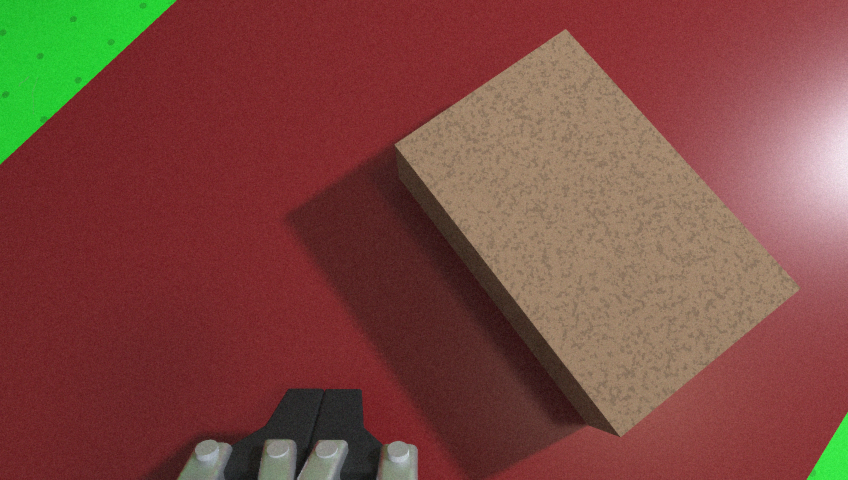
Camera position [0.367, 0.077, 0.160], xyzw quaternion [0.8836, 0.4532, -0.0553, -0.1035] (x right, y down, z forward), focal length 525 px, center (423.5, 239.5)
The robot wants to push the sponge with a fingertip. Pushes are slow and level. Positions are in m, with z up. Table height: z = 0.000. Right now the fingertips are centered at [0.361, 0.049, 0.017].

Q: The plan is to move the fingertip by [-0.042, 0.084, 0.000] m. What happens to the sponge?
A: It slides, and turns clockwise by about 35° (seen from above).
